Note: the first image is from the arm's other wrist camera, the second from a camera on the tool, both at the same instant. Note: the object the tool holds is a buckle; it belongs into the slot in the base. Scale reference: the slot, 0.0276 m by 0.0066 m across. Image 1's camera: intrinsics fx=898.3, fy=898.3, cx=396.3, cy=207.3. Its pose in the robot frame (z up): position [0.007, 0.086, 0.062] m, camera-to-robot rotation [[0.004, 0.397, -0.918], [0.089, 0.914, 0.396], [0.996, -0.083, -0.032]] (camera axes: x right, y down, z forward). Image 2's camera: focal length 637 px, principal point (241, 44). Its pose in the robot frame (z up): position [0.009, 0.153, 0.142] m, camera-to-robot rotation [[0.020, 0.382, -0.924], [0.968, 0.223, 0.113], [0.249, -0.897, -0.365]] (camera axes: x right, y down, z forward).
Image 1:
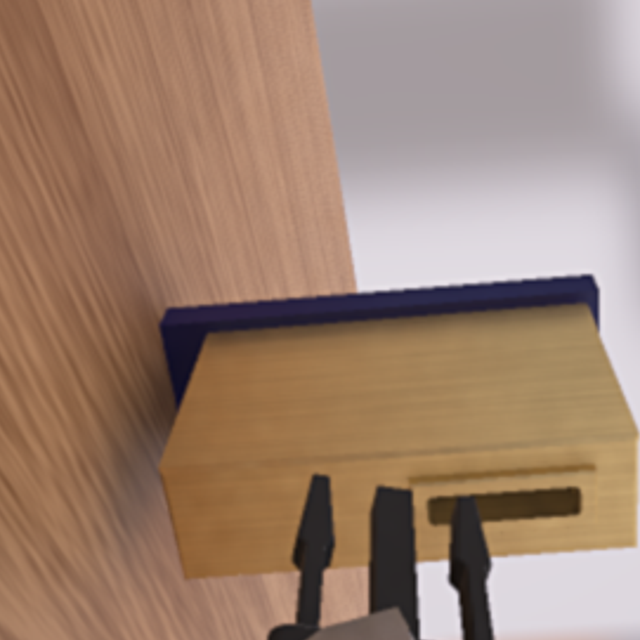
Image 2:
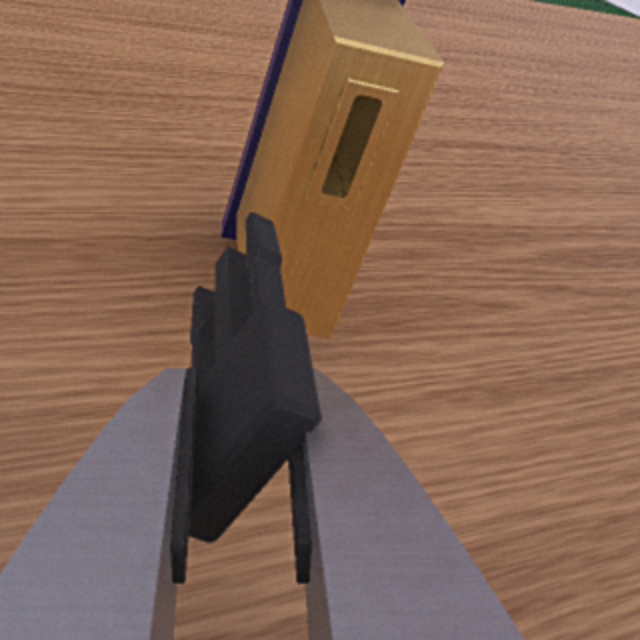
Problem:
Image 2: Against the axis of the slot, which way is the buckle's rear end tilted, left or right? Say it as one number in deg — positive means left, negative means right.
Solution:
-2.2

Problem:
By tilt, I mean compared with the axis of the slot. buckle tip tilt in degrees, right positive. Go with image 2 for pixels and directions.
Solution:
-2.2

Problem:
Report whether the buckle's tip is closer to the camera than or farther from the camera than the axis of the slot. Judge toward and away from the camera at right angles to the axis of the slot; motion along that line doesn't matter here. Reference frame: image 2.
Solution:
Farther

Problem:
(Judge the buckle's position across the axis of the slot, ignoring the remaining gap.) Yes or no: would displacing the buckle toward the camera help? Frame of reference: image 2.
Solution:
Yes

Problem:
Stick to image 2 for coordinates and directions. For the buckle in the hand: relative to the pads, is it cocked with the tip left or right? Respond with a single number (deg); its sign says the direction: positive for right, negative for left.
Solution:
-2.6

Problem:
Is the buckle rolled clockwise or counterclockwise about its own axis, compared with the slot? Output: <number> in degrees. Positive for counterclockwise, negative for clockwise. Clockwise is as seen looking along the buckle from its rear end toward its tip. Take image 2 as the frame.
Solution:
-16.4

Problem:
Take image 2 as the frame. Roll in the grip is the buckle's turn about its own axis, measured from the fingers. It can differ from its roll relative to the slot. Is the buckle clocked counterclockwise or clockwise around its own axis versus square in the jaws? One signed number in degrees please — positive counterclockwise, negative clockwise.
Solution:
-30.8

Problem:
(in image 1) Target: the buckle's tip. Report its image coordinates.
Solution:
(391, 499)

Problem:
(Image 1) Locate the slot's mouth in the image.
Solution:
(504, 506)

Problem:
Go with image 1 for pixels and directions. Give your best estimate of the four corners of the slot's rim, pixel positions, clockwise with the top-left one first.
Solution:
(425, 497), (581, 486), (581, 515), (428, 526)

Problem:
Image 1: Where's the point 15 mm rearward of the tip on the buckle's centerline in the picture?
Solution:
(392, 582)

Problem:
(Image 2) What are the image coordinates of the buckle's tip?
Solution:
(232, 258)

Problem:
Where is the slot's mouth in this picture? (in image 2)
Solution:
(350, 148)

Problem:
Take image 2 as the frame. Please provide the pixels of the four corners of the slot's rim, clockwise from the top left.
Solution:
(356, 93), (384, 99), (346, 198), (319, 193)

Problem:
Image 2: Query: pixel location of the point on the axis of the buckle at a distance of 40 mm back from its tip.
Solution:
(241, 445)

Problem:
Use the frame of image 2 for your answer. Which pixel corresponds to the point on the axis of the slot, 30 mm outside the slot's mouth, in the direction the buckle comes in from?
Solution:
(377, 231)

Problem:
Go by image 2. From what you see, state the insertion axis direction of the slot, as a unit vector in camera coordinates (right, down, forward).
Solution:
[-0.01, -0.38, 0.93]

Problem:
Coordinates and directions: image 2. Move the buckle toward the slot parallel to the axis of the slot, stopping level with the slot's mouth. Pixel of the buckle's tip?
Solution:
(233, 190)

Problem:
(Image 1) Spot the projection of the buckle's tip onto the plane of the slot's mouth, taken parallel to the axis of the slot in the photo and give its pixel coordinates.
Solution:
(391, 403)

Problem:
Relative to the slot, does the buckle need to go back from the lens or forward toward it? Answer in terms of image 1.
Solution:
Back from the lens, 23.9 mm.

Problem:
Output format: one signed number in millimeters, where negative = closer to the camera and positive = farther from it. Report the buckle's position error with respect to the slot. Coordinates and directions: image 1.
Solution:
-23.9
